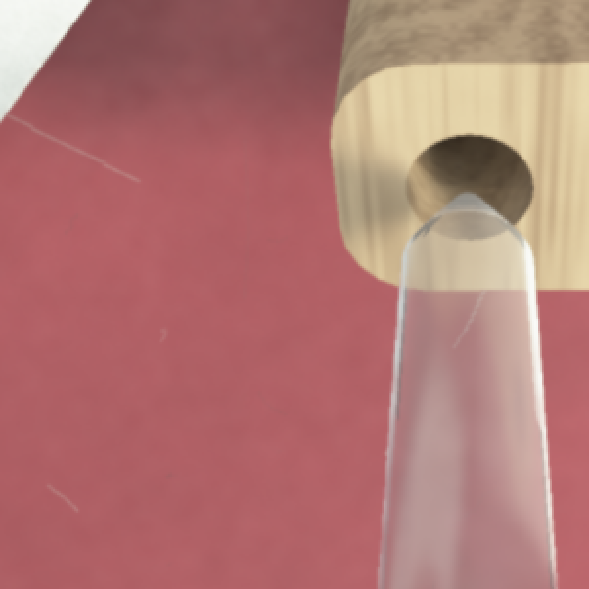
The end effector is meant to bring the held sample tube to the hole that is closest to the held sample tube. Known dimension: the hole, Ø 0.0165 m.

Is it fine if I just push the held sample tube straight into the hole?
No. Swing the held sample tube's tail end 6° away from the camera, pivoting on its leading end. Then push it straight in.
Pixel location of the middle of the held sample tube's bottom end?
(467, 206)
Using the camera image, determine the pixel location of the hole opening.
(469, 189)
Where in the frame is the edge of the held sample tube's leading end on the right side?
(482, 206)
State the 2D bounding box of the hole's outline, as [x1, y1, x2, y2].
[405, 134, 533, 239]
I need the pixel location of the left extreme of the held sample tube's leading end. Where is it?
(452, 206)
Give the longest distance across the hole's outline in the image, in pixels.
128
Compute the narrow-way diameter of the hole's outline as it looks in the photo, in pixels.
105
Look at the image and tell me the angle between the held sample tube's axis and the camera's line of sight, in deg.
31
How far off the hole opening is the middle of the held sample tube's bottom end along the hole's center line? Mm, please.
3.2 mm
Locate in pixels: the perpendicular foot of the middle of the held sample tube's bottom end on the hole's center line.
(469, 204)
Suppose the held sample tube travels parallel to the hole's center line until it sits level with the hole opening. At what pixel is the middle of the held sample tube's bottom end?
(467, 191)
